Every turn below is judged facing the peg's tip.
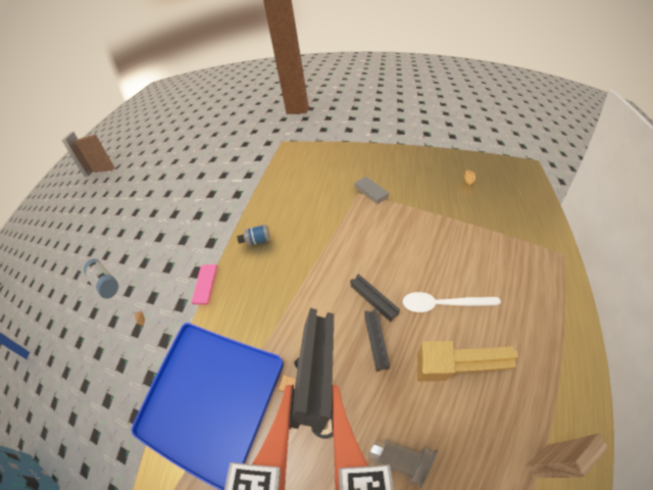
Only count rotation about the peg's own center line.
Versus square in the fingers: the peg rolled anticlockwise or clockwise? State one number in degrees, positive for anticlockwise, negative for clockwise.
16
